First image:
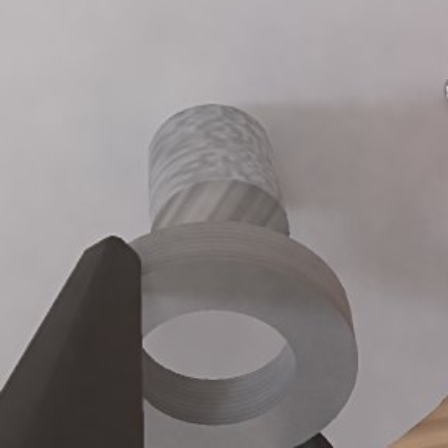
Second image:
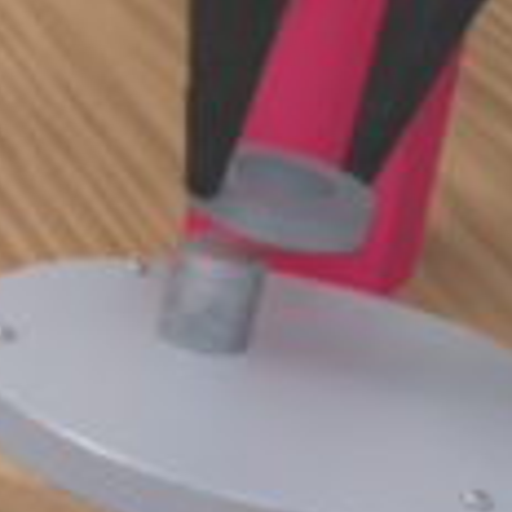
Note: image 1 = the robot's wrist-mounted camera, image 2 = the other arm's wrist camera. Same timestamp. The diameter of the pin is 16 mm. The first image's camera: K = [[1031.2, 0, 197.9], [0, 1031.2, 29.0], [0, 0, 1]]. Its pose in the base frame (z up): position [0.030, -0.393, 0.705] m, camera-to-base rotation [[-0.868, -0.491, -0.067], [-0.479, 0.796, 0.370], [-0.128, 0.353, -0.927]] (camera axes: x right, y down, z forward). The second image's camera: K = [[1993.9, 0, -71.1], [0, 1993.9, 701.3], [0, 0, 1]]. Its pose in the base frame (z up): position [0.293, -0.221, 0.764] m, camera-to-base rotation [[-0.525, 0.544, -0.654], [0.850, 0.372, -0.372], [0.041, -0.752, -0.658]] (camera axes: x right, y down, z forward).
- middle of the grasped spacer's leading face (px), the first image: (213, 325)
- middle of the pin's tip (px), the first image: (220, 237)
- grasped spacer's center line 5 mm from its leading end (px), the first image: (213, 360)
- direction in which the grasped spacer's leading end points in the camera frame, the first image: [0.00, -0.50, 0.87]
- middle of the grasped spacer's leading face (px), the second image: (272, 214)
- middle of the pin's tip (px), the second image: (223, 247)
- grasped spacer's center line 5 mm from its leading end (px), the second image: (282, 185)
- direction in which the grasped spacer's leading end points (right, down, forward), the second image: [-0.20, 0.81, 0.55]
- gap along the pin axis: 7.1 mm
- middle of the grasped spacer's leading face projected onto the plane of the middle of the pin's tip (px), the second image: (262, 255)
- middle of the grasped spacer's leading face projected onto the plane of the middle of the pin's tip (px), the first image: (208, 282)
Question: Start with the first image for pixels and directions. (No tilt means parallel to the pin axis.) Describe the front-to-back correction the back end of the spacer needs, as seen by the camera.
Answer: Leaning toward the camera
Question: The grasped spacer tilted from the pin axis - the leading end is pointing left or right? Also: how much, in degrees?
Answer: right, 4 degrees
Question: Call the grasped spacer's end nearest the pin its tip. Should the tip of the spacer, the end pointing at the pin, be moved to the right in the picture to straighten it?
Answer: No
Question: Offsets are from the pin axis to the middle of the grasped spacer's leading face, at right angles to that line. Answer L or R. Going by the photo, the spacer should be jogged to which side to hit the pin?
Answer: R
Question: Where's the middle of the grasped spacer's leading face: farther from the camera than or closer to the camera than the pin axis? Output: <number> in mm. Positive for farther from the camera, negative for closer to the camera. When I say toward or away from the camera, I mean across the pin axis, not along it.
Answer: 6.4
